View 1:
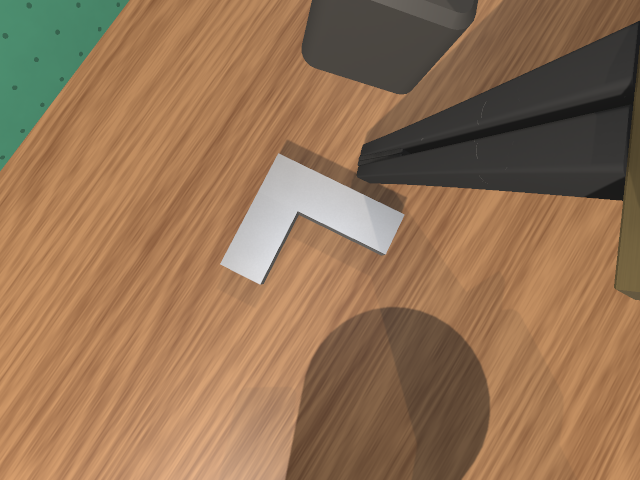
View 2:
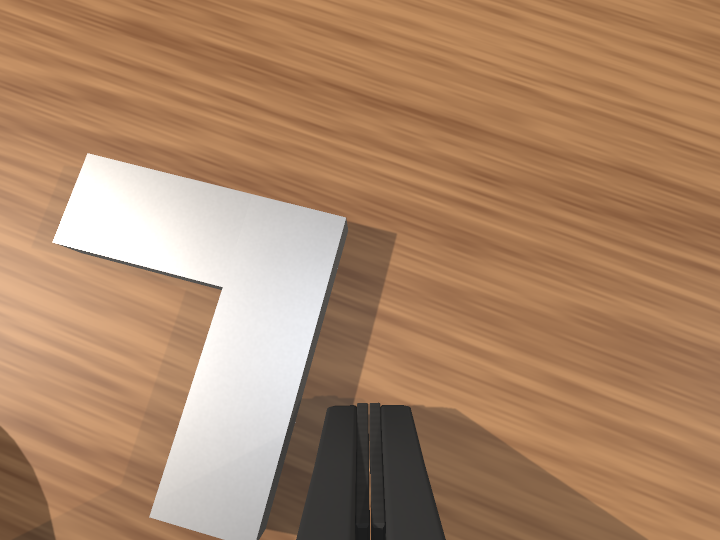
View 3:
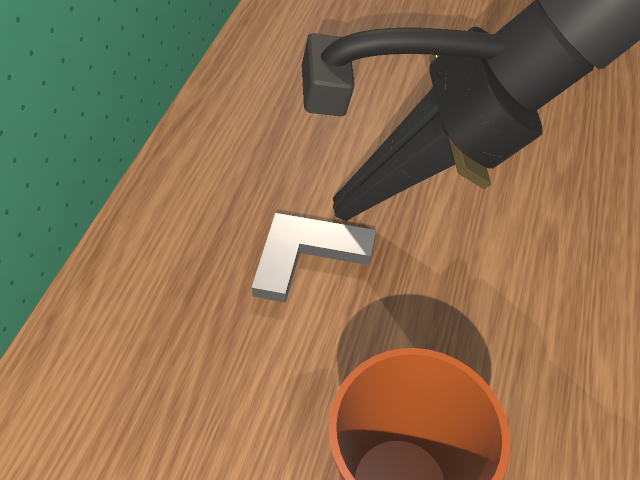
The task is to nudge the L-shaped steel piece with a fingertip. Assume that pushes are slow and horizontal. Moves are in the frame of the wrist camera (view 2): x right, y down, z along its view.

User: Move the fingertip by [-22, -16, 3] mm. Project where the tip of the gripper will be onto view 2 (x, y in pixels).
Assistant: [272, 343]

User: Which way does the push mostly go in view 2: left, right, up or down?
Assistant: left

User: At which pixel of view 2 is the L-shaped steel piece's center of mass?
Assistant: [222, 308]

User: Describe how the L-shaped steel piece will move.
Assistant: It slides along with almost no turn.
